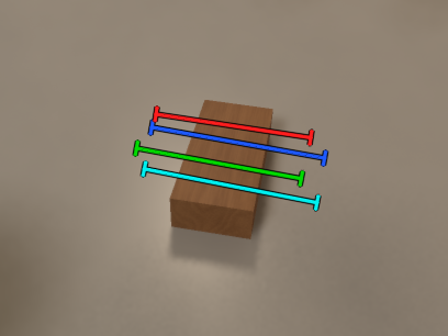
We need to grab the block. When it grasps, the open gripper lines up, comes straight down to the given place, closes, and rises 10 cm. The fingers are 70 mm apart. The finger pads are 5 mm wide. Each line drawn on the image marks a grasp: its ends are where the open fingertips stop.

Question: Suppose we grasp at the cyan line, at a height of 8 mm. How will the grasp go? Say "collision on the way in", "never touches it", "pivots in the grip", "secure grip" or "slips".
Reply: secure grip
